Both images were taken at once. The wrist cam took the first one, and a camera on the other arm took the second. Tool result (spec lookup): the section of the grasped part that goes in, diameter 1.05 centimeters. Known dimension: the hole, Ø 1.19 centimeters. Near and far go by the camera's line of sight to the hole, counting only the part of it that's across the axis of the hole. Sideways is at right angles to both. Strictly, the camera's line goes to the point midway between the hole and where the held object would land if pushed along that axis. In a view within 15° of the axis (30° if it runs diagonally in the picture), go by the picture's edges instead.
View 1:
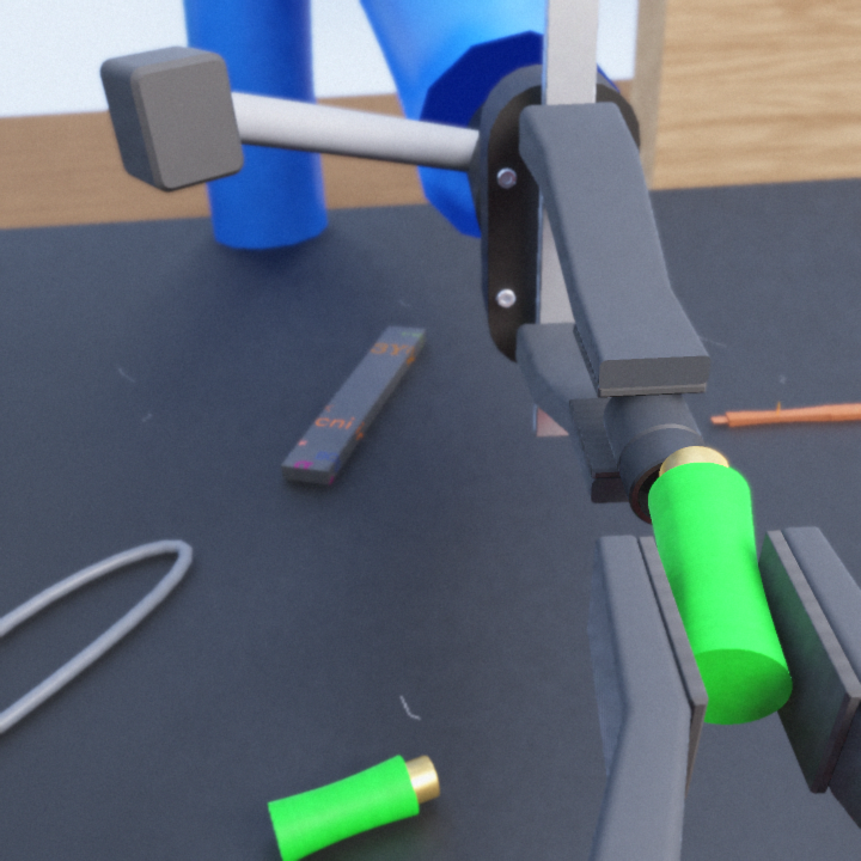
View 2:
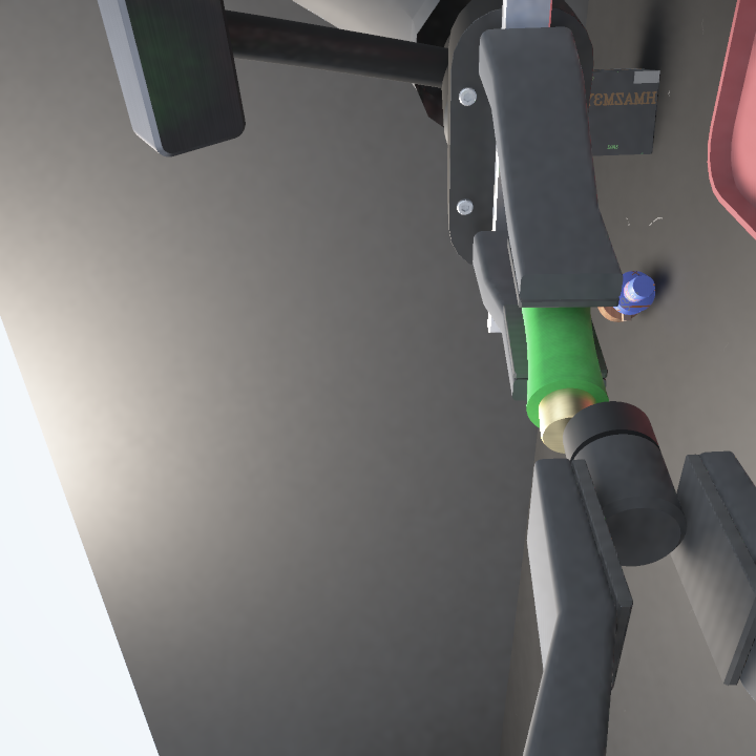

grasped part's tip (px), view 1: [693, 471]
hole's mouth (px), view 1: [675, 493]
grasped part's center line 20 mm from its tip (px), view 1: [708, 563]
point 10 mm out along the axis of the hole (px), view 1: [692, 534]
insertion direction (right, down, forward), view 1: [-0.03, -0.57, 0.82]
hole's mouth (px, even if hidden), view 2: [606, 433]
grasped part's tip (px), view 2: [571, 436]
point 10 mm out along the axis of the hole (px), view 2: [596, 398]
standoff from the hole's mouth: 1 mm
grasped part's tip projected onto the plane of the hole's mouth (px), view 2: [572, 441]
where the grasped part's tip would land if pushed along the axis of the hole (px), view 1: [691, 465]
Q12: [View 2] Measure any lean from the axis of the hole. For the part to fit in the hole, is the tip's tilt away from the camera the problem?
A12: Yes
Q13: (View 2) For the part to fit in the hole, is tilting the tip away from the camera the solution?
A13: No
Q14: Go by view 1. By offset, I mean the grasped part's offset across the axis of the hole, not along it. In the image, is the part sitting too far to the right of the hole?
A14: Yes
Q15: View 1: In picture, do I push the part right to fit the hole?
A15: No
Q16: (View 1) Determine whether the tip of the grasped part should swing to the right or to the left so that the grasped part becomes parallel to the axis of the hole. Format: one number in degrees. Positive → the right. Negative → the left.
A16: -9
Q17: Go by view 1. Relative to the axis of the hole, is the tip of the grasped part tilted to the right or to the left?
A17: right
